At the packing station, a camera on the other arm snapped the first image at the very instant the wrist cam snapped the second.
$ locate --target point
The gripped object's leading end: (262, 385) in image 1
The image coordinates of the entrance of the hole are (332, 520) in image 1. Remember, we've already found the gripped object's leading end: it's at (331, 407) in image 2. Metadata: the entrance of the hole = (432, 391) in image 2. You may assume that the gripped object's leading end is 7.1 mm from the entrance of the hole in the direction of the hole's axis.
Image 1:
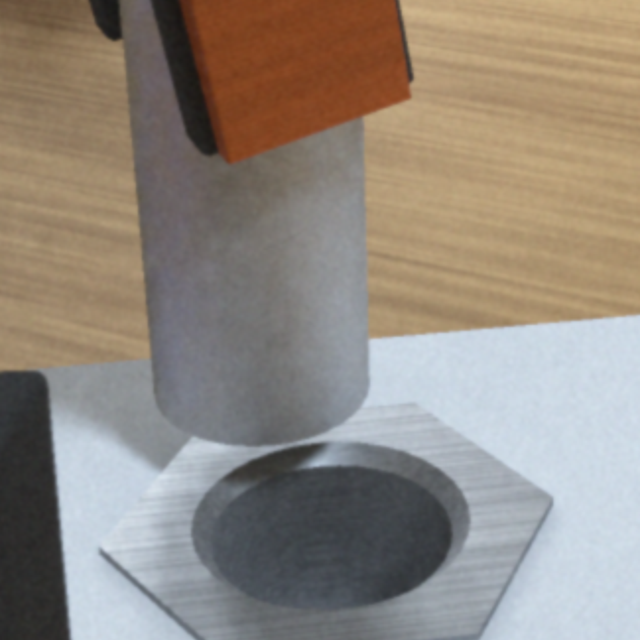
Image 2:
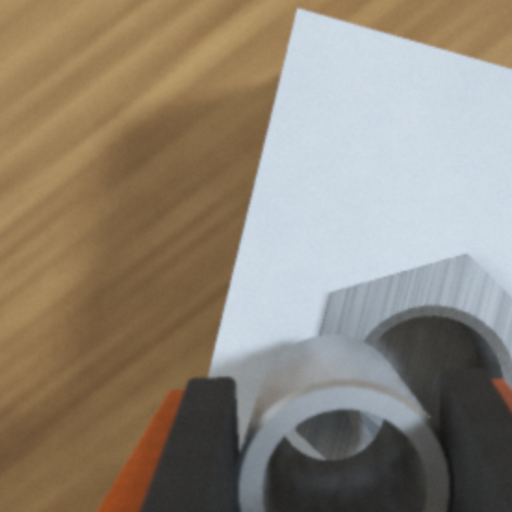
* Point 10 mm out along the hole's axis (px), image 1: (329, 443)
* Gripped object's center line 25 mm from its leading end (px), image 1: (251, 184)
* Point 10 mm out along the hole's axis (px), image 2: (440, 401)
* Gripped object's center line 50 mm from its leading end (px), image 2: (344, 485)
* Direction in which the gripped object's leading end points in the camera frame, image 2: [-0.08, -0.10, 0.99]
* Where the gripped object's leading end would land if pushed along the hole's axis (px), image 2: (329, 400)
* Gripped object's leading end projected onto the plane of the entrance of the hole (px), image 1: (265, 438)

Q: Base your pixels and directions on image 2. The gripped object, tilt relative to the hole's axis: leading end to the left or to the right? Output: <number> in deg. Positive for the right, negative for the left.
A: 0

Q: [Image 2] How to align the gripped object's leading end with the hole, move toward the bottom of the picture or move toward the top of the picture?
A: Up

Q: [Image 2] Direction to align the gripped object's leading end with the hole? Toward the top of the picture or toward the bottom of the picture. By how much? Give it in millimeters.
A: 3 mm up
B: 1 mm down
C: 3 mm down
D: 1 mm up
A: D

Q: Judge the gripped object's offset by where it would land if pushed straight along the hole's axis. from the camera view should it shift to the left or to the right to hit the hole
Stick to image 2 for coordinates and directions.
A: to the right

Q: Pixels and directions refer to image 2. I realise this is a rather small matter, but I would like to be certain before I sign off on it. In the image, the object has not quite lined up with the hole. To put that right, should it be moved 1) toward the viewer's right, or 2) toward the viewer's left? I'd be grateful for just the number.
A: 1
